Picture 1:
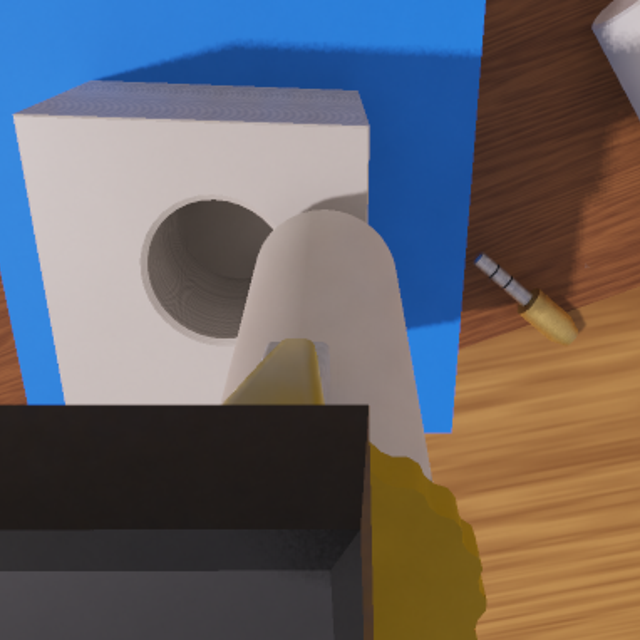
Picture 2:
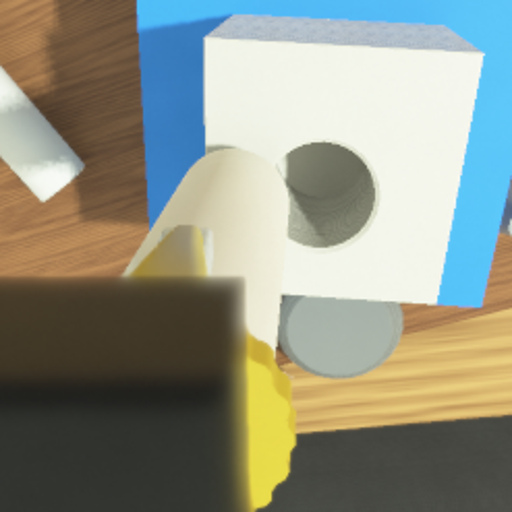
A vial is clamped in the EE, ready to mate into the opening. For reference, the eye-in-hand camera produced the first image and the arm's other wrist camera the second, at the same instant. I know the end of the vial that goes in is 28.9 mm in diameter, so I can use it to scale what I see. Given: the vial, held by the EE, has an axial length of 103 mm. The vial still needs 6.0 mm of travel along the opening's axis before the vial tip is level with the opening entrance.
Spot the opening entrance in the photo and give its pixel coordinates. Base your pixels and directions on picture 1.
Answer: (218, 273)
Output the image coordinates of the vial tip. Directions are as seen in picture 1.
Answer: (326, 280)
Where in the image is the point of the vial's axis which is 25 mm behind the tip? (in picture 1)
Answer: (324, 326)
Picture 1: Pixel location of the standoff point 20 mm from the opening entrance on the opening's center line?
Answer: (207, 304)
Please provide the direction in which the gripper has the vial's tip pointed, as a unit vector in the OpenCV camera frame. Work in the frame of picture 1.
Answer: [-0.07, -0.55, 0.83]
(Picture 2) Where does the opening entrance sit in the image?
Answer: (320, 198)
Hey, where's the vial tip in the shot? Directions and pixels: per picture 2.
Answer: (234, 203)
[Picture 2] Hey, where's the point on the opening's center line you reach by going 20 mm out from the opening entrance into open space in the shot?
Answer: (319, 225)
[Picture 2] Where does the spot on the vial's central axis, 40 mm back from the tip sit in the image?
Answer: (215, 259)
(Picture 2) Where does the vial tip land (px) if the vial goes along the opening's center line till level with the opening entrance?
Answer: (236, 196)
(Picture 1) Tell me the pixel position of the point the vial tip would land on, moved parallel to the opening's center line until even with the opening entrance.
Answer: (326, 271)
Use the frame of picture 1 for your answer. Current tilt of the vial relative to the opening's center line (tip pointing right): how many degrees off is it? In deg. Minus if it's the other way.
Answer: 0.5
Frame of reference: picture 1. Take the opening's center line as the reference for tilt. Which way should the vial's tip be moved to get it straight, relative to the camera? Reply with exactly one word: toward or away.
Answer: away
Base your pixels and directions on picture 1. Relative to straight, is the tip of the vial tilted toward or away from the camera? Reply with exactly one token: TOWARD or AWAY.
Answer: TOWARD
